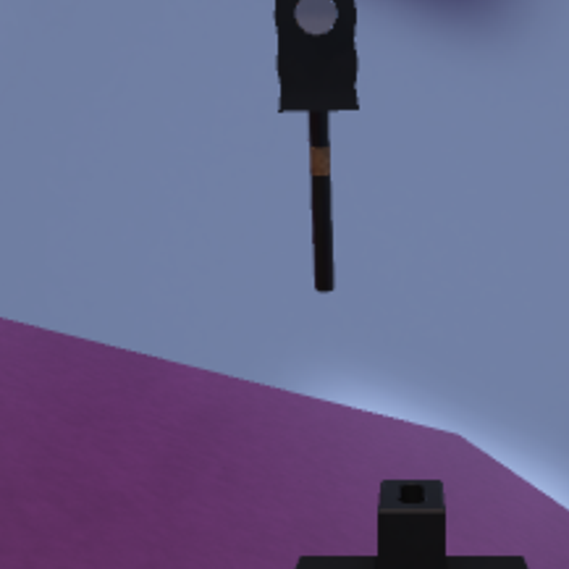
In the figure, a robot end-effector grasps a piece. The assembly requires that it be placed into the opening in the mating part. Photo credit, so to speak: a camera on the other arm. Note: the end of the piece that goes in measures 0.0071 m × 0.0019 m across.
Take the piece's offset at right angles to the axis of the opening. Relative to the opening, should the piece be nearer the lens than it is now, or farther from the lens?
Farther

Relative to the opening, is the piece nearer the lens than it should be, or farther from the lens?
Nearer

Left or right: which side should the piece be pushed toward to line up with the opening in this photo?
right

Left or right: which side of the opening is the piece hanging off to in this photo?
left

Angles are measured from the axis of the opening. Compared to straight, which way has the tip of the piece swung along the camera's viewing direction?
Away from the camera

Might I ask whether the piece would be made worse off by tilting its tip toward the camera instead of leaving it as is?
No
